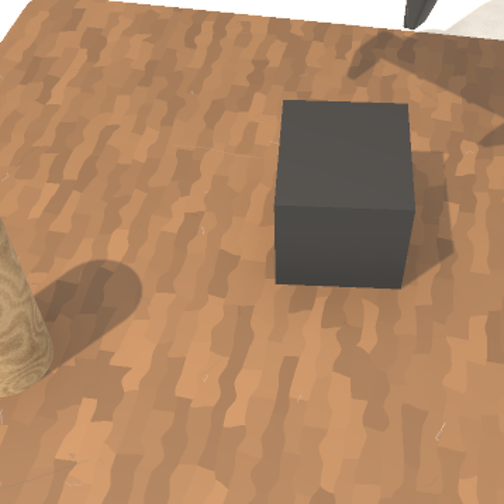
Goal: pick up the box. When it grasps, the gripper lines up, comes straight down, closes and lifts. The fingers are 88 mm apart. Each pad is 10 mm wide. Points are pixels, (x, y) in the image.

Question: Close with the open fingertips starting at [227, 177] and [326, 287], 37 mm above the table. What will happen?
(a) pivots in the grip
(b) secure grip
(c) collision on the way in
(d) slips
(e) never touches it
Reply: d
